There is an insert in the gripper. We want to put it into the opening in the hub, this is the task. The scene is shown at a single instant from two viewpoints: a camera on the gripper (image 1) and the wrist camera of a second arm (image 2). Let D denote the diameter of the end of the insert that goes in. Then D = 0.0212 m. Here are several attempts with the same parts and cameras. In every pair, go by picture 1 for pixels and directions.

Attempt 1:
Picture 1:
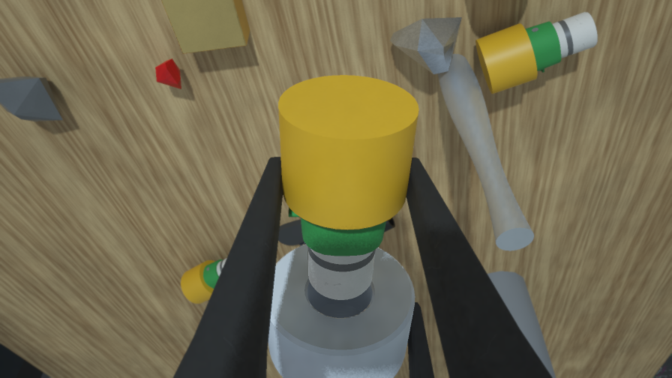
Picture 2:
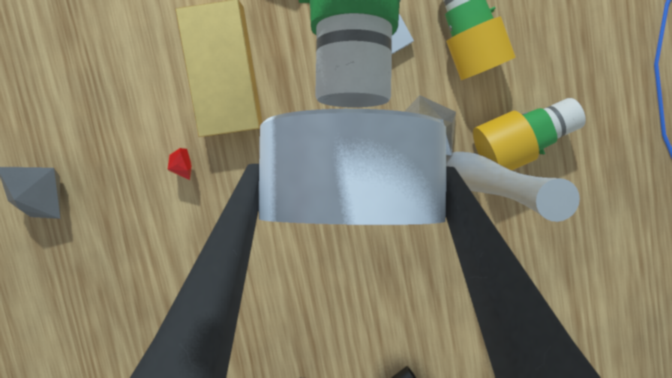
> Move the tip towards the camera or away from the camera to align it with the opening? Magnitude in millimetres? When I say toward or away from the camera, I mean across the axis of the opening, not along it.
Away, 0.1 mm
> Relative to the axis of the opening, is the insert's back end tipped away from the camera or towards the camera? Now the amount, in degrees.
0 deg
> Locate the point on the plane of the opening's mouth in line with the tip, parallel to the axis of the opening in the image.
[339, 289]
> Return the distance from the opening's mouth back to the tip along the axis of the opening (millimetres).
6.8 mm

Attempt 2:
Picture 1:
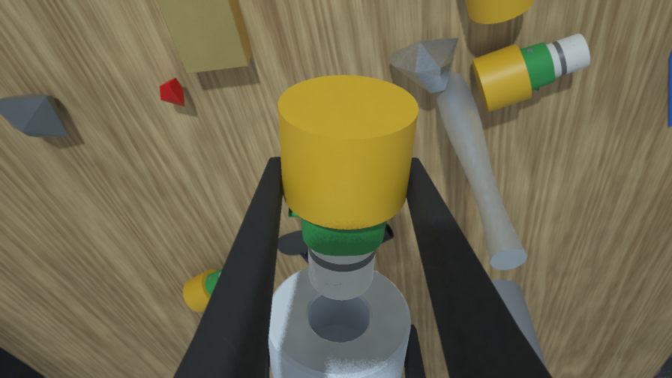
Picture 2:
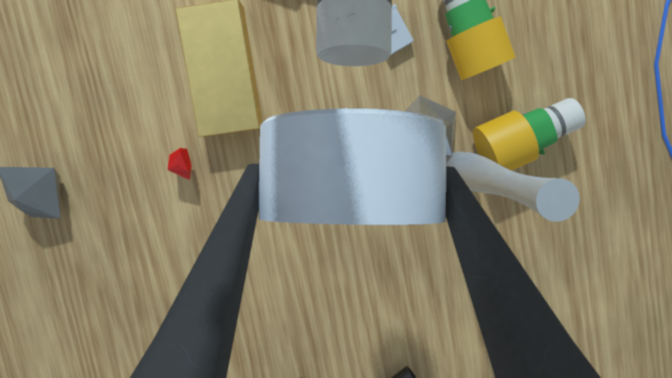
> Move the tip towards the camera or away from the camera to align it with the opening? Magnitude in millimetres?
0.0 mm
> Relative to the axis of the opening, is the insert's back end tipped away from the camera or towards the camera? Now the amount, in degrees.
0 deg
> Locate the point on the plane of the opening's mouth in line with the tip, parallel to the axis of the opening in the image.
[339, 313]
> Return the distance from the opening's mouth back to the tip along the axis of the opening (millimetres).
19.4 mm
